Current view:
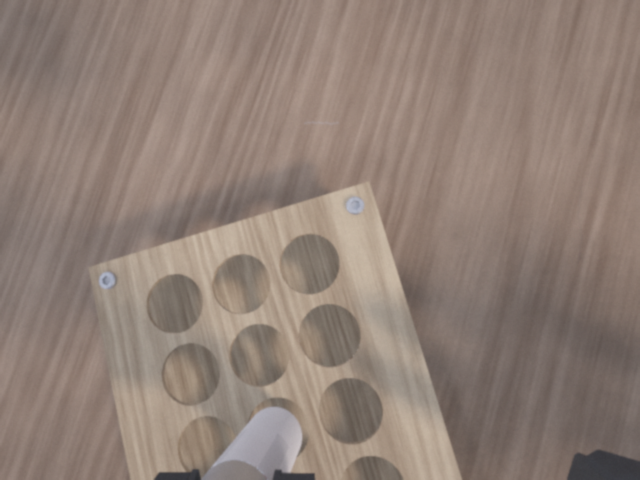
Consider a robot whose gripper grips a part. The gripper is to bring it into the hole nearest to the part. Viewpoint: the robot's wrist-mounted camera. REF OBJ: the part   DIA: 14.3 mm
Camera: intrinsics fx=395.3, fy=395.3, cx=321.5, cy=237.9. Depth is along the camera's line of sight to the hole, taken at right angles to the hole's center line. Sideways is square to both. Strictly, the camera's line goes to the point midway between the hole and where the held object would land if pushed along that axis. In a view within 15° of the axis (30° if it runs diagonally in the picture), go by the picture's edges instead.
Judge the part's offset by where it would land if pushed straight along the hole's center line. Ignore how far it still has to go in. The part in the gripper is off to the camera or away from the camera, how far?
Away from the camera, 1 mm.

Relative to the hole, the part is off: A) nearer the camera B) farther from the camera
B
